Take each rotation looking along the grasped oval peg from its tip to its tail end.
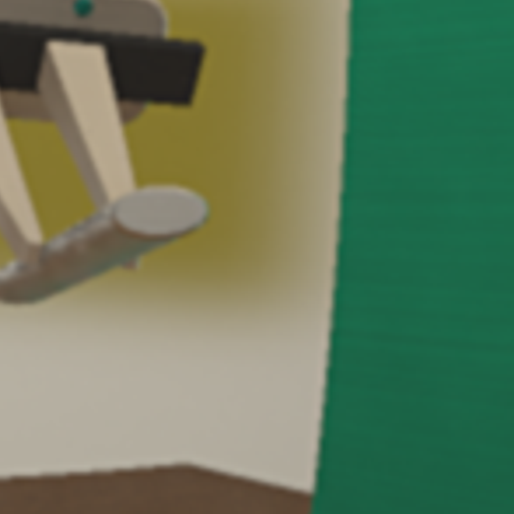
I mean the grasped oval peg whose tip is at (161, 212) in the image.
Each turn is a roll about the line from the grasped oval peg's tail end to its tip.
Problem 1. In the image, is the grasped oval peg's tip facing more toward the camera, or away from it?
toward
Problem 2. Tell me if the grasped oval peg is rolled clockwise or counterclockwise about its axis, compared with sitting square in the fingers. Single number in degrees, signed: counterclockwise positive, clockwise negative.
7
